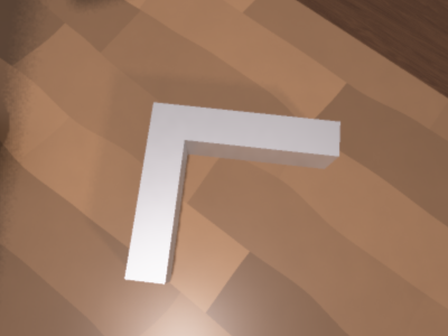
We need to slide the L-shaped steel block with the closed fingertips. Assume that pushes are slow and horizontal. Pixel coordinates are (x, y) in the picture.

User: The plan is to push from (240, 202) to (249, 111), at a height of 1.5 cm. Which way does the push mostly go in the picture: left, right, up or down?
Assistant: up

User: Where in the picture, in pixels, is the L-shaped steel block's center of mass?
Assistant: (208, 167)

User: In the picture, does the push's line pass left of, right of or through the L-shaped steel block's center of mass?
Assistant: Right of it

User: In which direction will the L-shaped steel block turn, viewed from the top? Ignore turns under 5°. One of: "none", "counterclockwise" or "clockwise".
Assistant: counterclockwise
